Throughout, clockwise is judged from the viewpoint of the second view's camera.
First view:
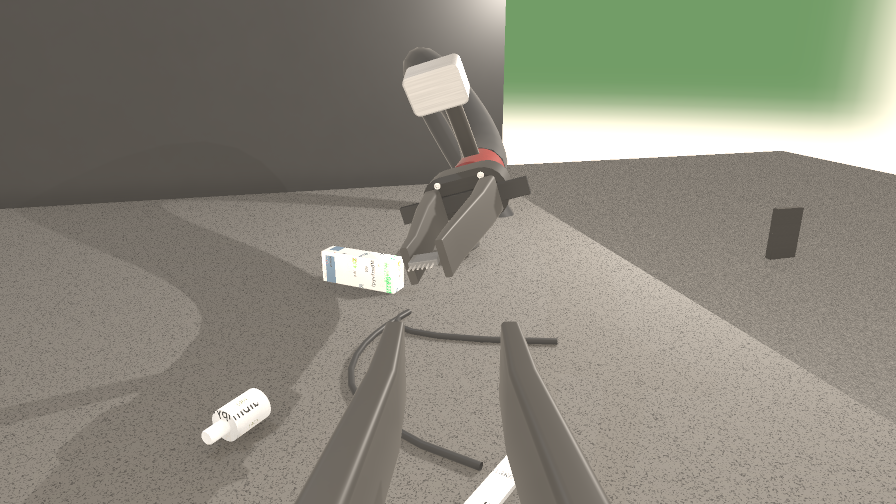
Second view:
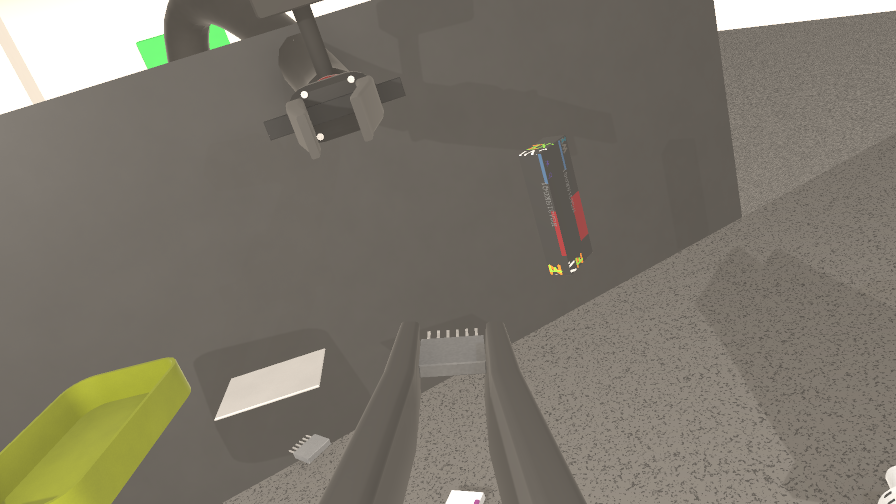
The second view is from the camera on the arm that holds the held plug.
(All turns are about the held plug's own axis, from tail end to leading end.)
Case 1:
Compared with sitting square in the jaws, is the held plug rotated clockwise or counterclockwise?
Counterclockwise
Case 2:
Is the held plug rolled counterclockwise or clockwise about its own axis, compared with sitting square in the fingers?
Counterclockwise
